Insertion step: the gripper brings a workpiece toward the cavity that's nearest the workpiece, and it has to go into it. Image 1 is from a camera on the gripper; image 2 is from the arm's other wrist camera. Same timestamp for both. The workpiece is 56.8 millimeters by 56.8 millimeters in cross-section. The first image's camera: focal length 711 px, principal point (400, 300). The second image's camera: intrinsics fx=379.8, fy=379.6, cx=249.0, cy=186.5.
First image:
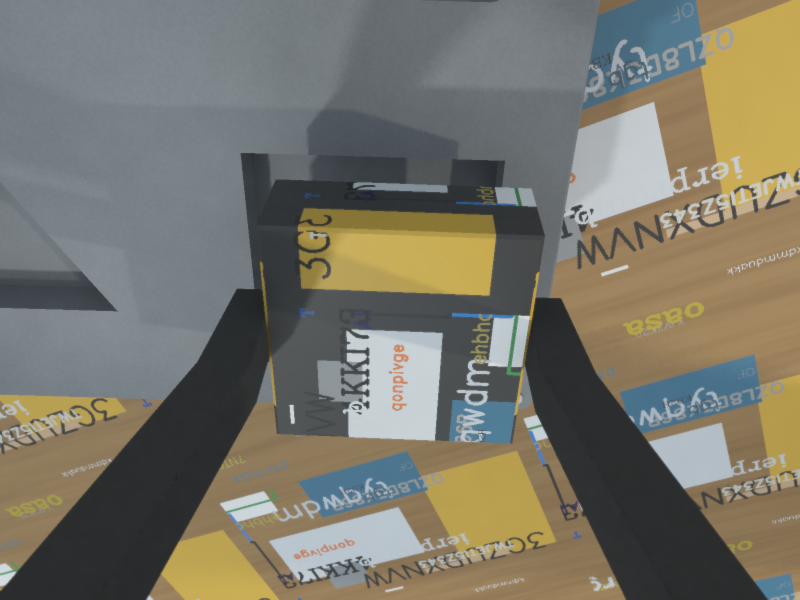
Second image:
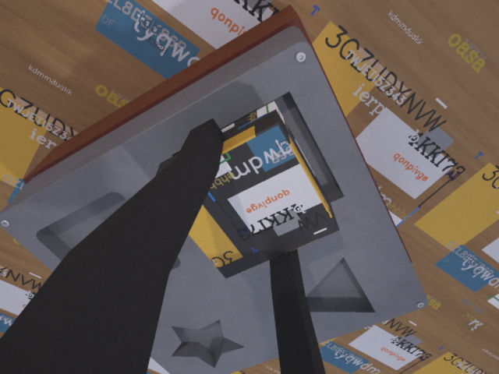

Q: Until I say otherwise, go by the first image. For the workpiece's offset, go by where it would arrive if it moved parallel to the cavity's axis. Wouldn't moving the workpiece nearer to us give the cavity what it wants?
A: No
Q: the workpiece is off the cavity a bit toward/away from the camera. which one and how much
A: toward, 3 mm
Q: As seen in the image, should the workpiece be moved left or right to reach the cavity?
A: Left
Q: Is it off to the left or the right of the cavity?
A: right
